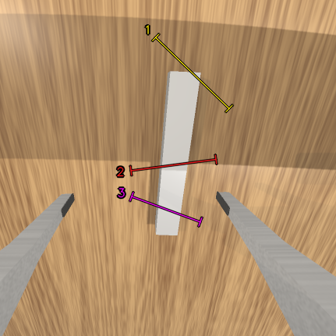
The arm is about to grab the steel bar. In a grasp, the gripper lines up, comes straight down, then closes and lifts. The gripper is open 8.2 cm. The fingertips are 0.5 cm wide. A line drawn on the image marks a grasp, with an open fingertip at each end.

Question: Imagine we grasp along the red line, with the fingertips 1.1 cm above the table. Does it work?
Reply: Yes
